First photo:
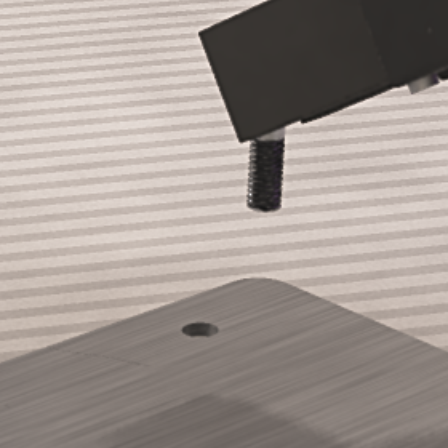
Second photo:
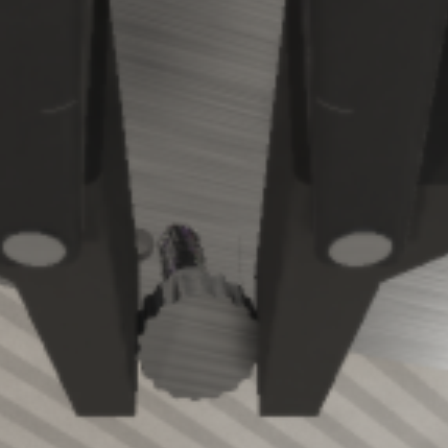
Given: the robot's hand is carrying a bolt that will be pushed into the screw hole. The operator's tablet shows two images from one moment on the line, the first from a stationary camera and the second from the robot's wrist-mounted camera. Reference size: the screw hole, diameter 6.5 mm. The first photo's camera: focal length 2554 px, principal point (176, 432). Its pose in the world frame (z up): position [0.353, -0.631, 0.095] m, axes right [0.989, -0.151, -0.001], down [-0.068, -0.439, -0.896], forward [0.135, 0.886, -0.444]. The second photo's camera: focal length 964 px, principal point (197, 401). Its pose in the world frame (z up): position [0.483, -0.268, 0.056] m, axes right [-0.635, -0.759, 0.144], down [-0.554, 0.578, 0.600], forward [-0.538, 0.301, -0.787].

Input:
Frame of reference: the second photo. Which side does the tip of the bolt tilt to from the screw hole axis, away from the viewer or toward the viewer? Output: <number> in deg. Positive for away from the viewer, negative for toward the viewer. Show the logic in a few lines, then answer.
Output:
Tip at (178, 242)
20 mm back along its center line: (194, 319)
If it were straight, that would be at (200, 322)
The difference has a component of 3.5 px toward the viewer
At about 7.1 px/mm, that's 3.5 / 7.1 = 0.5 mm
Its rear end leans asin(0.5 / 20) = 1° that way, so its tip points away from the viewer
Answer: 1
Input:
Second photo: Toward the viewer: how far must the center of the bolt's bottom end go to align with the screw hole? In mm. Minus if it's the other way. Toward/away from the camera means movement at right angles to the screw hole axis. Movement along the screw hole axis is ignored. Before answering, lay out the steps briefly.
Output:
The second photo: tip at (178, 242), screw hole at (135, 245)
The first photo: tip at (263, 206), screw hole at (200, 330)
Let g be the gap along the axis, d the offset away from the second photo's camera, and s the offset to the right in the second photo
s ≈ 6.4 mm
In the second photo it looks 0.7 mm out along the axis: 0.47 g + 0.88 d - 0.04 s = 0.7
In the first photo it looks 20.5 mm out along the axis: 0.91 g + 0.14 d - 0.38 s = 20.5
Solving: g = 27.3 mm, d = -13.5 mm
Answer: -13.5
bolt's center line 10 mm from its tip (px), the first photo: (266, 149)
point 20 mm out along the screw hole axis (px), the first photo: (200, 223)
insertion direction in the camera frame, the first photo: [0.00, 0.90, 0.44]
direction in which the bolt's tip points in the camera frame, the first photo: [-0.03, 0.91, 0.42]
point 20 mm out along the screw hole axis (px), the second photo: (147, 308)
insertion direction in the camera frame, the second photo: [-0.14, -0.60, 0.79]
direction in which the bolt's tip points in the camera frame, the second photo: [-0.11, -0.59, 0.80]
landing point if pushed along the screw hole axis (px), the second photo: (156, 160)
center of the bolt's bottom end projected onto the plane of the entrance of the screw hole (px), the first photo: (261, 355)
